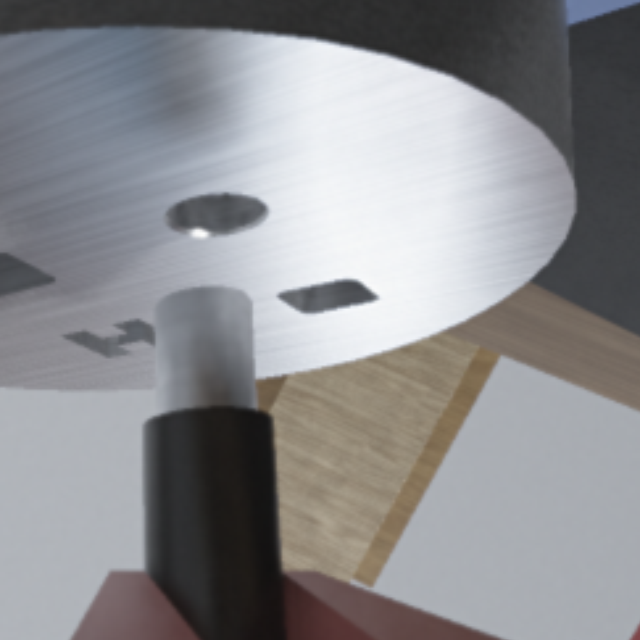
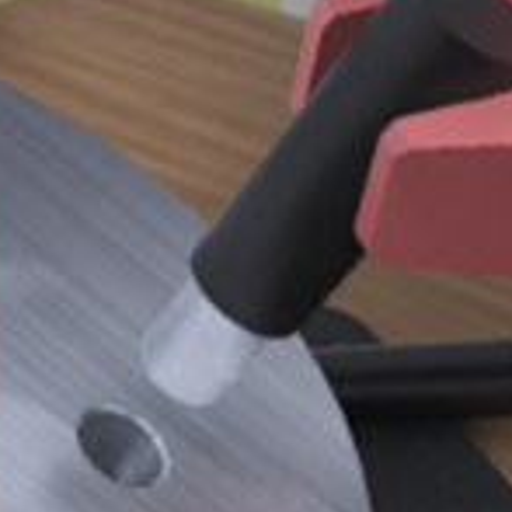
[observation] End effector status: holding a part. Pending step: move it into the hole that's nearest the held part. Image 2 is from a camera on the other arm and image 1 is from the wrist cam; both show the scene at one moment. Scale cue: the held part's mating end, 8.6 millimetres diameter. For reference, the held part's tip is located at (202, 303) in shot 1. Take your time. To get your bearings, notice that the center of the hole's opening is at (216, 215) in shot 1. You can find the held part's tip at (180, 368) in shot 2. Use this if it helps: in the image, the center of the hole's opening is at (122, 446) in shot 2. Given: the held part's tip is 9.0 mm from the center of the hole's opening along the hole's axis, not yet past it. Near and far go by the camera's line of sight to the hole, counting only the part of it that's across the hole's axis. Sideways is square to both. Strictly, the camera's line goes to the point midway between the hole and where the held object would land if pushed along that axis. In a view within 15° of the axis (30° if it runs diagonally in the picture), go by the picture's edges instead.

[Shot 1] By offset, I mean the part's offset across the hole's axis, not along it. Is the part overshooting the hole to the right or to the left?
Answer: left
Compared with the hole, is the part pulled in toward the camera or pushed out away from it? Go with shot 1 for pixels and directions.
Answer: Pulled in
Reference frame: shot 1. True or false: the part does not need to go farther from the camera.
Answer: False
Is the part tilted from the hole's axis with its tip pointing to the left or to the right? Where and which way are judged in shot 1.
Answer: left
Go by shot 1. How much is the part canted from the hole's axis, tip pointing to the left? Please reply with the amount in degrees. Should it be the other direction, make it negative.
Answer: 2
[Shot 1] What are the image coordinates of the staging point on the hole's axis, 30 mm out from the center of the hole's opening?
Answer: (216, 538)
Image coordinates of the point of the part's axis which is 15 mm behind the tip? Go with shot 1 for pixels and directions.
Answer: (208, 466)
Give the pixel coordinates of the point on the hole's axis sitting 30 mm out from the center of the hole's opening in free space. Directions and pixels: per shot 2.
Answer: (293, 214)
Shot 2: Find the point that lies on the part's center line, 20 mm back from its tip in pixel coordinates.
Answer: (305, 217)
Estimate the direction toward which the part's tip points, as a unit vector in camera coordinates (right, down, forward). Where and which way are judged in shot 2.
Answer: [-0.46, 0.69, 0.55]
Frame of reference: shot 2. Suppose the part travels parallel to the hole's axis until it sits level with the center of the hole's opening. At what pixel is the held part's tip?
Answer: (132, 433)
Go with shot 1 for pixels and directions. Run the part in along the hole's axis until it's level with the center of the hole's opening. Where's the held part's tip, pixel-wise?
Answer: (202, 207)
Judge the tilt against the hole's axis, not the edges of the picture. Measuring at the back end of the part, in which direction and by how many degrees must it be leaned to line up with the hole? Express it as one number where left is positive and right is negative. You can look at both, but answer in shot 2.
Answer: +2°
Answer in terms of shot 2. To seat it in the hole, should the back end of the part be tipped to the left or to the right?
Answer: left
